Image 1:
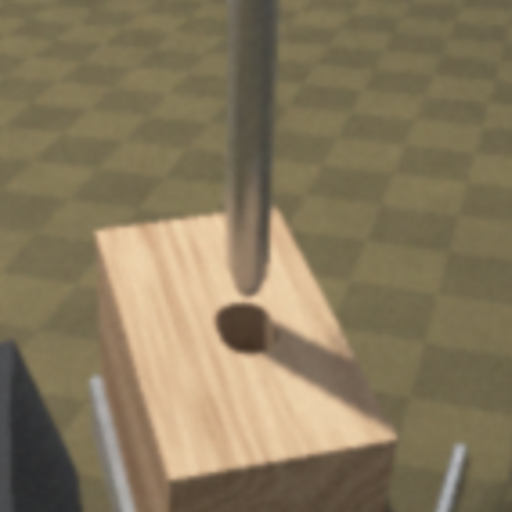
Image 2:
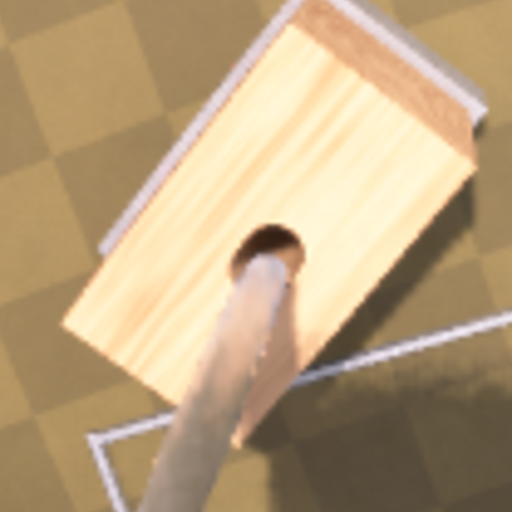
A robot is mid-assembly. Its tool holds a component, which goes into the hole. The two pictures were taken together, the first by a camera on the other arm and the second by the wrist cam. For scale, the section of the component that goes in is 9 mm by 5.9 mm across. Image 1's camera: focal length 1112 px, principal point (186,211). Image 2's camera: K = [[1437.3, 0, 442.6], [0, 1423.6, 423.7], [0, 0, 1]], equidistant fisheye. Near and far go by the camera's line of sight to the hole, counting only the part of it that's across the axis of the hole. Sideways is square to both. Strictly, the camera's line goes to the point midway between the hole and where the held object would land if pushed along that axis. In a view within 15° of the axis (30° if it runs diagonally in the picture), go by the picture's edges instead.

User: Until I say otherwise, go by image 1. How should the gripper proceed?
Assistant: It's lined up and straight, so slide it straight in.
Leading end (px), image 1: (246,286)
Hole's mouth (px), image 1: (246,327)
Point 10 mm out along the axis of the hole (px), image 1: (249,278)
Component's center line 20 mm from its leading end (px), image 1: (249,178)
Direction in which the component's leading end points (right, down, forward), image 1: [0.01, 0.82, 0.58]
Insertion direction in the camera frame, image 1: [-0.01, 0.81, 0.59]
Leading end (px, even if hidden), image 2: (263,275)
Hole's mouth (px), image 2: (266,262)
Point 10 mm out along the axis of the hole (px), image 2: (258,284)
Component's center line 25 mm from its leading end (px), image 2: (239,334)
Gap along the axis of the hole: 7.9 mm
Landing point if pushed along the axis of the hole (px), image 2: (269,257)
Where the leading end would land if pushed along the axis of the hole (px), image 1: (243,324)
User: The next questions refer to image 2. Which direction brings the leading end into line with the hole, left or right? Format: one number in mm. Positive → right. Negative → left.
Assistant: -0.2
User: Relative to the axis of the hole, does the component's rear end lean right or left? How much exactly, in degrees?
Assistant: 1 deg left
